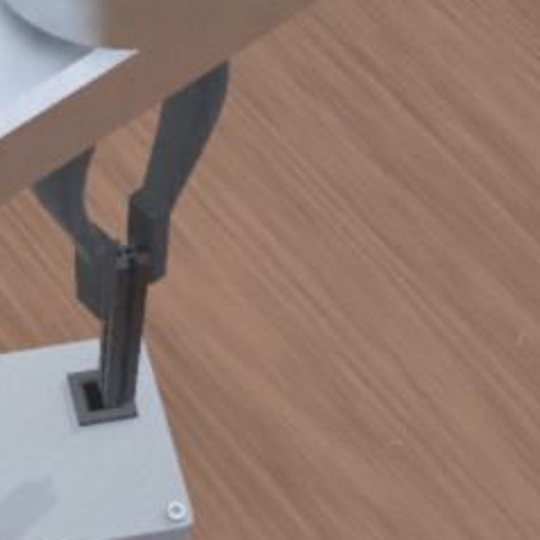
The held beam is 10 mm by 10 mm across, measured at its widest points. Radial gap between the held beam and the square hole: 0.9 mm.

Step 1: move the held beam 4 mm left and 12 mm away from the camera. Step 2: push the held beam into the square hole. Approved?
Not yet. Swing the held beam's top 4° away from the camera, pivoting on its tip. Roll it 3° clockwise, as seen from its top. Then make that move, and push it straight in.

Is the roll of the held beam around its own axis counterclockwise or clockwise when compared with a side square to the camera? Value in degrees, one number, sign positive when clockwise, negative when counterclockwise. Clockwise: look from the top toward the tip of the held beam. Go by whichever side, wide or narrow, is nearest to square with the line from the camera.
-20

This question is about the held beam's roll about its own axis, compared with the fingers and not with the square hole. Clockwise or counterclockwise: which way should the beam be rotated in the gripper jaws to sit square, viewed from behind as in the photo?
Counterclockwise

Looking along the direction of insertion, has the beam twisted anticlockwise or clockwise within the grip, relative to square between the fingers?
clockwise
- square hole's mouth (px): x=102, y=393
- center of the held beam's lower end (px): x=116, y=391
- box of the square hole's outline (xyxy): [82, 376, 122, 410]
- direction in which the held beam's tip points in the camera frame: [-0.01, 0.44, 0.90]
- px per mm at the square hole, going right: 2.9
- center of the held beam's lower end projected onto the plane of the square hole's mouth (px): x=112, y=424
